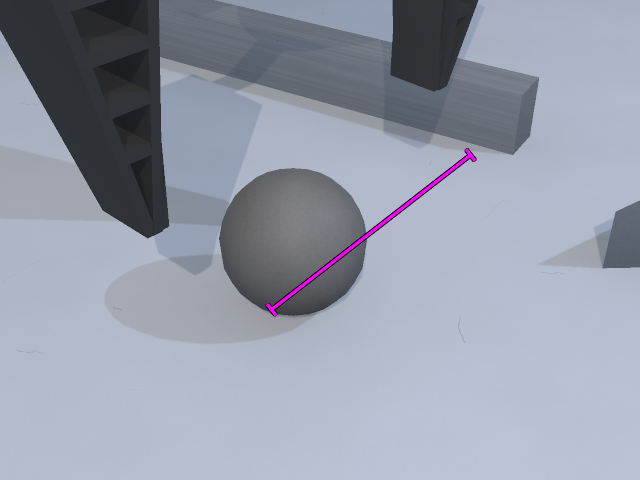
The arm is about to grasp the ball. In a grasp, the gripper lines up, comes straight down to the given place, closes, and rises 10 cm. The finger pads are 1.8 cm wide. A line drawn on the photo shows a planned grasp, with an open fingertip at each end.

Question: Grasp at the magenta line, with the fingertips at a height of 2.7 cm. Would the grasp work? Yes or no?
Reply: No
